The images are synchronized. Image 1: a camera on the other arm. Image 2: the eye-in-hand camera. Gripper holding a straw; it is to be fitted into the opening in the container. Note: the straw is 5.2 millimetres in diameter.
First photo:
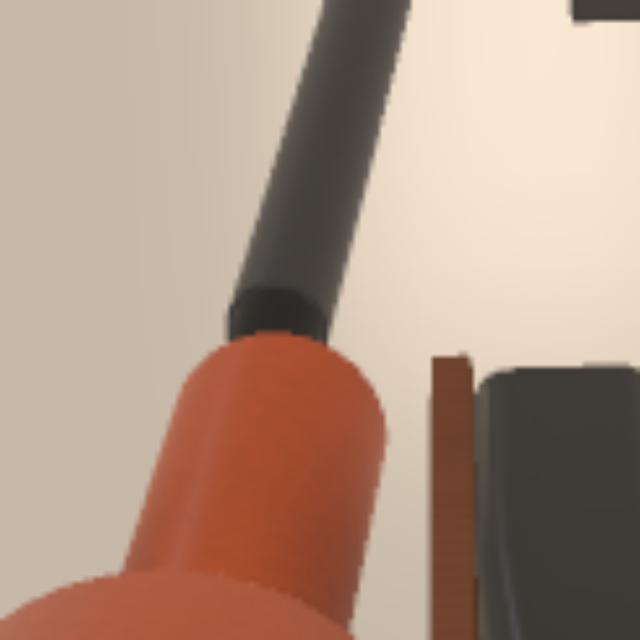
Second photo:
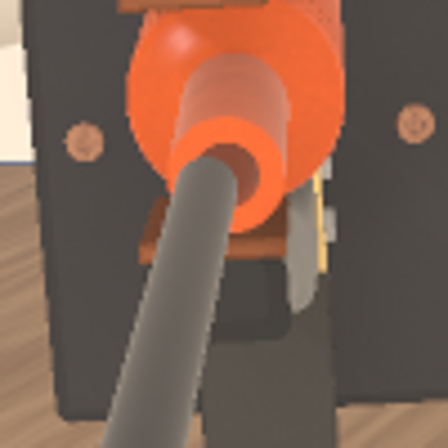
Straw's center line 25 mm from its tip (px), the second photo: (188, 262)

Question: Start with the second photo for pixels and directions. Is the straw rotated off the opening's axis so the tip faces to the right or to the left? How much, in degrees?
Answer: 1.4° right
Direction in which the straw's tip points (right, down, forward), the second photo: [-0.02, -0.36, 0.93]
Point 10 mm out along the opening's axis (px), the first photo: (302, 346)
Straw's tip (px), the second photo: (206, 187)
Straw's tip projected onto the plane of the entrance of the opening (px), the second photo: (210, 164)

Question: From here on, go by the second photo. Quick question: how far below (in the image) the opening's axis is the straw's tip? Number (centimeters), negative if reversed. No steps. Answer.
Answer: -0.10

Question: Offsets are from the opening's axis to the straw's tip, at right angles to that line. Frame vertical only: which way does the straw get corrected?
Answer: Toward the bottom
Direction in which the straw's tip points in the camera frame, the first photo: [-0.03, 0.49, -0.87]
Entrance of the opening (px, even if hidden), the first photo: (280, 432)
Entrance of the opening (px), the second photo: (226, 175)
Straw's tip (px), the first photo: (277, 329)
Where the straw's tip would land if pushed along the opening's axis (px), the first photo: (255, 407)
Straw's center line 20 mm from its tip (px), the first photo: (320, 173)
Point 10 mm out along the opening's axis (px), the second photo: (223, 201)

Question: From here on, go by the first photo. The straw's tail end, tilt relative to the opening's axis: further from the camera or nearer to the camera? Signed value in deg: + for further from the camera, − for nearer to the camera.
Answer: -1.5
